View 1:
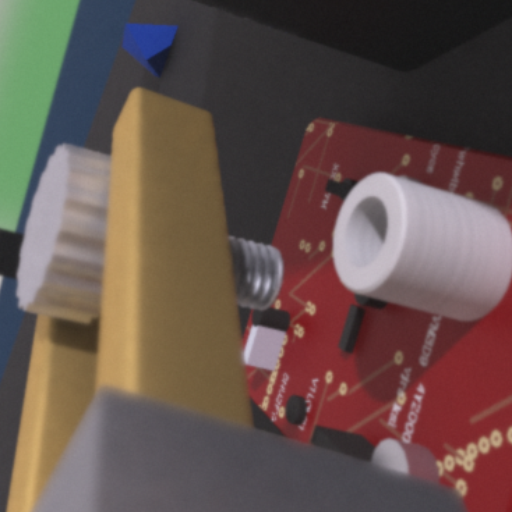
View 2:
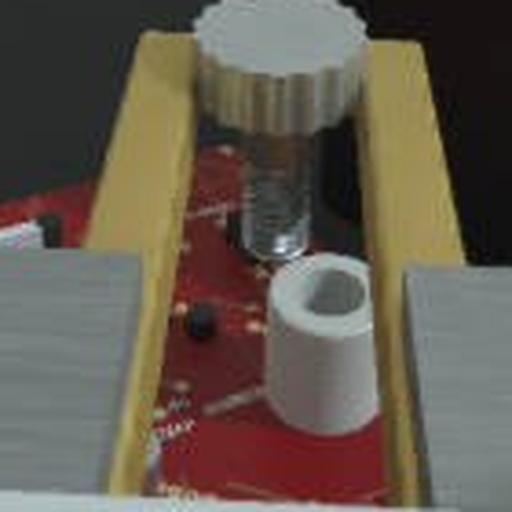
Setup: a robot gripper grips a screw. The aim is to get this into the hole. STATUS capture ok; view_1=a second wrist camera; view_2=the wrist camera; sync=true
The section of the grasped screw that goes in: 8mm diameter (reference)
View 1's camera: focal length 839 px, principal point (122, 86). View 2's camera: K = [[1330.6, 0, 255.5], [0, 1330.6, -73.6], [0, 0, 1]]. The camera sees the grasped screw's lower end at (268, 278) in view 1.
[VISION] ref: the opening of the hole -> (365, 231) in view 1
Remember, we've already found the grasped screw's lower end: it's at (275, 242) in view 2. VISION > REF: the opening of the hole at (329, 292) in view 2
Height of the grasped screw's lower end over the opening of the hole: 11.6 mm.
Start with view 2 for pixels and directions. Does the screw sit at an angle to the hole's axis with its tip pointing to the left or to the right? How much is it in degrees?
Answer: 1 deg right

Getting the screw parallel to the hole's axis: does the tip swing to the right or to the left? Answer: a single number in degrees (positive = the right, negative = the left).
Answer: -1

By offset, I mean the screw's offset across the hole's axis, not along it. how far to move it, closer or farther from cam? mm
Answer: farther, 5 mm

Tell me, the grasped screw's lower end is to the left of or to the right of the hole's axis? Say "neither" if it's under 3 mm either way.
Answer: left
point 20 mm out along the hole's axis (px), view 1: (223, 191)
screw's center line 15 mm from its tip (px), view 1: (155, 252)
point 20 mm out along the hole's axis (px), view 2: (337, 159)
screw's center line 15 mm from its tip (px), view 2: (277, 136)
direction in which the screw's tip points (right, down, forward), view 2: [-0.01, 0.90, 0.43]
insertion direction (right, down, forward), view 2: [-0.02, 0.91, 0.42]
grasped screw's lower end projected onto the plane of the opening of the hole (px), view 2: (272, 318)
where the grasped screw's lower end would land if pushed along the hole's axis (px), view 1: (350, 299)
